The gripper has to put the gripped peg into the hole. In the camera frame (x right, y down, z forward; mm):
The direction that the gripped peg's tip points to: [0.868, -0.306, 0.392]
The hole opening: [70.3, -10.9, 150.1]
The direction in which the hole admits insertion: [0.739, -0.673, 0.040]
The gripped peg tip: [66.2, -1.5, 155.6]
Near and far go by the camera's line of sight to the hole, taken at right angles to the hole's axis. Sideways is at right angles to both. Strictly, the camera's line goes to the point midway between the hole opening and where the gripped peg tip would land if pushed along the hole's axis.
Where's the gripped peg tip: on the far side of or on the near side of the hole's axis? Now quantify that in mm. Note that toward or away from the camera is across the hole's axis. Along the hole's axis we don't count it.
7 mm to the far side
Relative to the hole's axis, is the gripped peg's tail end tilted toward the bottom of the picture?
No
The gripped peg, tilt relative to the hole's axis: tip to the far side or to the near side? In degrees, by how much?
27 deg to the far side
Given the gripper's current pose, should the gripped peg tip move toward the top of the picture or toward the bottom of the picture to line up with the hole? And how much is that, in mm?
2 mm up
